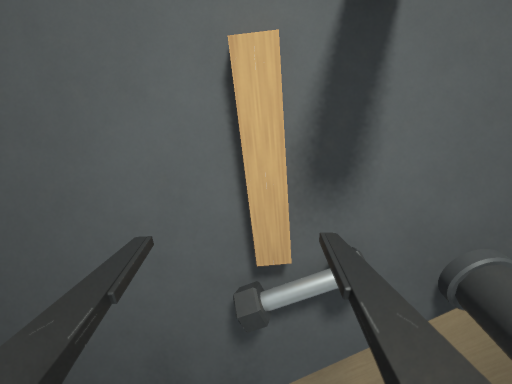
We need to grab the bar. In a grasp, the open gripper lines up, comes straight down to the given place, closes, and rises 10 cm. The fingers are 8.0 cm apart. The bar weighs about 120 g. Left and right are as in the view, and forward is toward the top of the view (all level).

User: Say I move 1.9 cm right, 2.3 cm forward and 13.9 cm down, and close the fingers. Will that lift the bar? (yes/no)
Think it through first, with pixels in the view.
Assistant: Open fingertips: (223, 136) and (305, 134)
Their height above the table: 1.3 cm
Way in: clear.
The fingers overlap it by 0.9 cm from their tips.
Width at the pads: 4.0 cm
Once gripped, the pads press on it head-on.
Weight: about 120 g
Center of mass: (265, 168), 3.3 cm horizontally from the middle of where it's gripped
The pads can hold that.
Answer: yes
